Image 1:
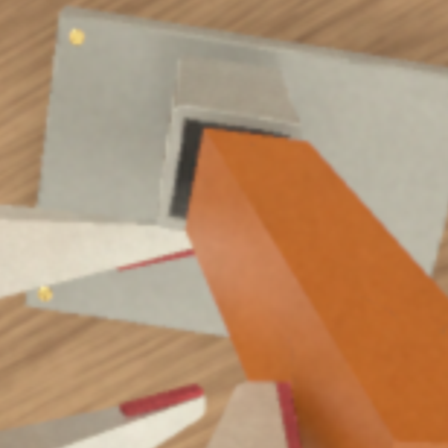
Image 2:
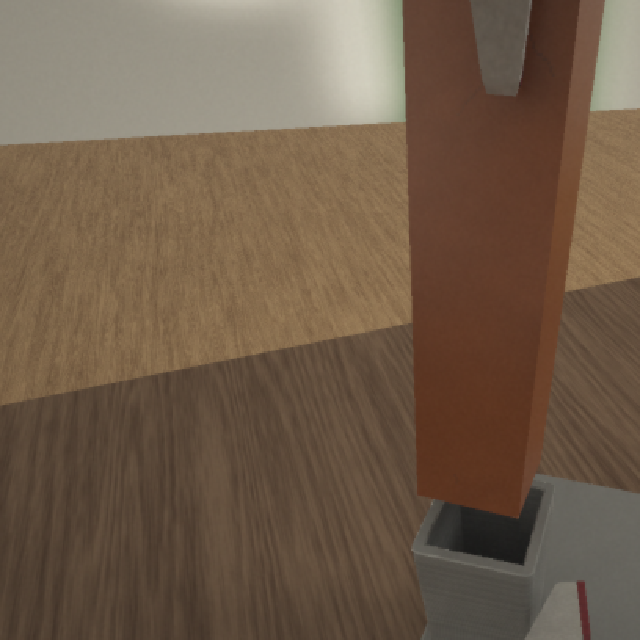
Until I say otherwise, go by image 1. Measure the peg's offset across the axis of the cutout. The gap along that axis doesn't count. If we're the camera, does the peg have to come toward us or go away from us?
away from us

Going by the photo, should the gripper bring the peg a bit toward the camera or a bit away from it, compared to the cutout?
A bit away from the camera, 0.9 mm.

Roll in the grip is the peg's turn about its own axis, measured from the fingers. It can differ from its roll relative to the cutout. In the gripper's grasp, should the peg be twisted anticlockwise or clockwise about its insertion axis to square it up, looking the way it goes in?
Anticlockwise

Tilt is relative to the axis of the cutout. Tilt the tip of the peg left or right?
Right

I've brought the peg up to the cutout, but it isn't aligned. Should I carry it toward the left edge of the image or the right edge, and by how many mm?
The left edge, 3.6 mm

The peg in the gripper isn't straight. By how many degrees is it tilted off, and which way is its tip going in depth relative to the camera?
4°, tip toward the camera

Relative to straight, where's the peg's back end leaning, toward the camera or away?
It's leaning away from the camera.
